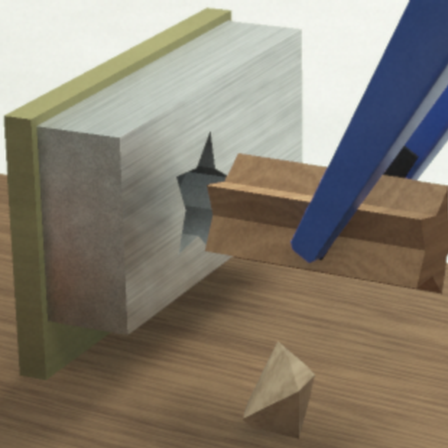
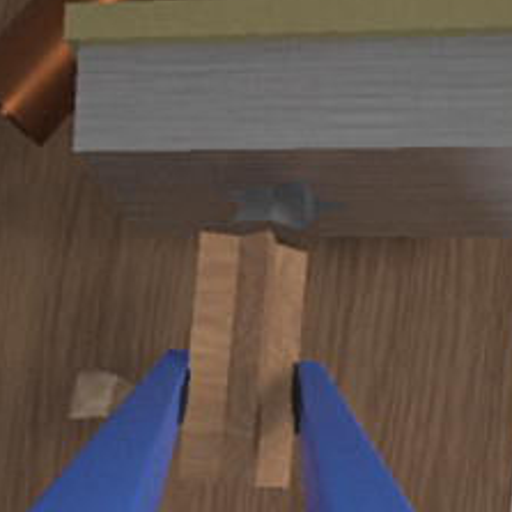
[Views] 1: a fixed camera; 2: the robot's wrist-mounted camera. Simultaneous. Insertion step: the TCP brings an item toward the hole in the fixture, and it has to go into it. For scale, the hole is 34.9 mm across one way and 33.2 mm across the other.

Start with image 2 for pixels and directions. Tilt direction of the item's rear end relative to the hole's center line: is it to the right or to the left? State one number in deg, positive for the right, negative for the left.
-3
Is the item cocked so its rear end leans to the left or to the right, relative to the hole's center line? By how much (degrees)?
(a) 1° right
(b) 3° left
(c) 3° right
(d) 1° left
b
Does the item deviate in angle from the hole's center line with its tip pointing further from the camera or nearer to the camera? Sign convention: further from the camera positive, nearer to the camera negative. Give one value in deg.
0
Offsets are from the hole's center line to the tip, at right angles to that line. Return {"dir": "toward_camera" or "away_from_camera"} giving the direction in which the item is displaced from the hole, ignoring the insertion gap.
{"dir": "toward_camera"}
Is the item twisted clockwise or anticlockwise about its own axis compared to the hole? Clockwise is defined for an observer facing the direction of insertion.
Clockwise
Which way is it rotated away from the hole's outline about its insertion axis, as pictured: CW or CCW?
CW
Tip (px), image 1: (228, 209)
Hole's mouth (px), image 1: (202, 198)
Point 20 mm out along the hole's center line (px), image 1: (270, 208)
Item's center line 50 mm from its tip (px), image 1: (401, 237)
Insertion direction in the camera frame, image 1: [-0.91, -0.17, 0.38]
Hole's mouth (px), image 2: (282, 206)
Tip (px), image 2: (249, 248)
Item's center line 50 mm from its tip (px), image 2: (232, 441)
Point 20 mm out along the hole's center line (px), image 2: (279, 282)
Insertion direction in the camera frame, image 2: [0.03, -1.00, 0.06]
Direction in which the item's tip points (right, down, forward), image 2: [0.09, -0.99, 0.06]
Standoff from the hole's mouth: 11.5 mm
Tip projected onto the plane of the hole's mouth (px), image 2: (251, 204)
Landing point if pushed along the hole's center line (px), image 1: (188, 203)
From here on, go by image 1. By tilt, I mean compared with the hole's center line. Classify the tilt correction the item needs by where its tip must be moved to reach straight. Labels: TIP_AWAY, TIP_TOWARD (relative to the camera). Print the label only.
TIP_TOWARD
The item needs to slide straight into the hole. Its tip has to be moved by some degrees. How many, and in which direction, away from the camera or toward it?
3 degrees, toward the camera.
